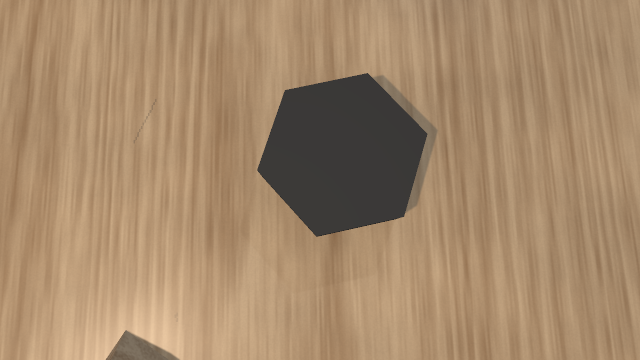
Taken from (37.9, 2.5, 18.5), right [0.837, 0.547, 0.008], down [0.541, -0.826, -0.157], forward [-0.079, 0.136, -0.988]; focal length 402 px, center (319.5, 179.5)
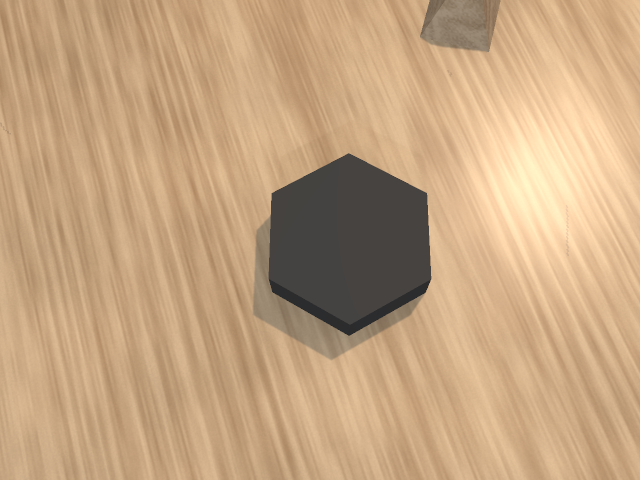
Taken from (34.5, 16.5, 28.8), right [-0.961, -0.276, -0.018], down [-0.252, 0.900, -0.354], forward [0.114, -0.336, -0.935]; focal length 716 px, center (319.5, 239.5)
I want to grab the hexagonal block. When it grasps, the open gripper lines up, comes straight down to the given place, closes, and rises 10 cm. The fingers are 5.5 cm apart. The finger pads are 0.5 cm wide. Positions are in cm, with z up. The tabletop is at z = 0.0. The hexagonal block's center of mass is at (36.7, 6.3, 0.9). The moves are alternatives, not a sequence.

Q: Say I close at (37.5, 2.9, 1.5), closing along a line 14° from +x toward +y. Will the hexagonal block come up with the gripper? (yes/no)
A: no

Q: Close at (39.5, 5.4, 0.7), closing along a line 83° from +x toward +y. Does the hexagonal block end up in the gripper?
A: No
